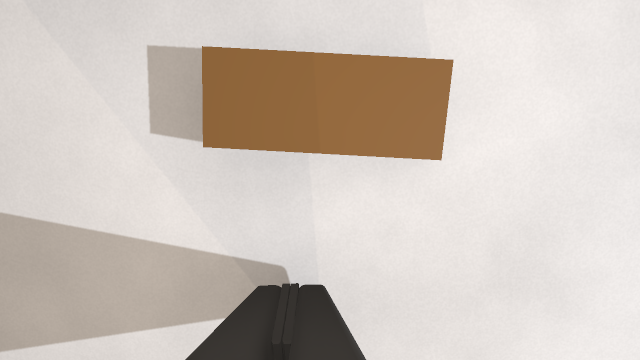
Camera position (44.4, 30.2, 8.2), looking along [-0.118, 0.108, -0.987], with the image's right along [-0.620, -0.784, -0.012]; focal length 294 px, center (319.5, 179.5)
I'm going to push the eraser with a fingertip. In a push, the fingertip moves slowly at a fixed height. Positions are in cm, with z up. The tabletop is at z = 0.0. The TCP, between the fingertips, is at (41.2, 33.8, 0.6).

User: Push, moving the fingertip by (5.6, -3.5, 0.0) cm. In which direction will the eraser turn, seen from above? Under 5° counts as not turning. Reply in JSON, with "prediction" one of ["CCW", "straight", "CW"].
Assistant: {"prediction": "CW"}

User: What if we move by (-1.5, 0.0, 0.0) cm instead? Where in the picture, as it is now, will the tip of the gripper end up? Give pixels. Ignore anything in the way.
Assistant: (325, 340)
